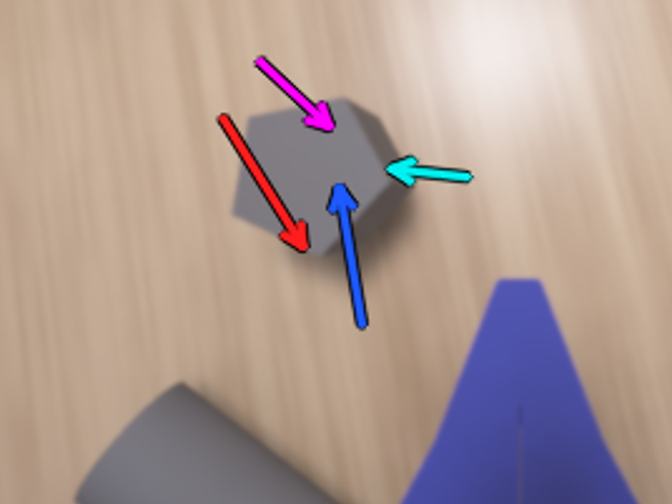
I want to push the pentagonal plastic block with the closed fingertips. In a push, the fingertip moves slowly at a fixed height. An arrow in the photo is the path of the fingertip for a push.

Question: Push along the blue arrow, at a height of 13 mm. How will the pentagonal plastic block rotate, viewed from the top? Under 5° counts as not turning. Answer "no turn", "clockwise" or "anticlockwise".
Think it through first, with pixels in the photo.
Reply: The push goes from (362, 324) to (339, 188).
In the photo, it goes mostly up.
The center of mass is at (331, 175). Projected to the push's height, it's at (338, 176).
The push's line passes through the center of mass.
Pushing up, through the center of mass, slides it with almost no turn.
Answer: no turn
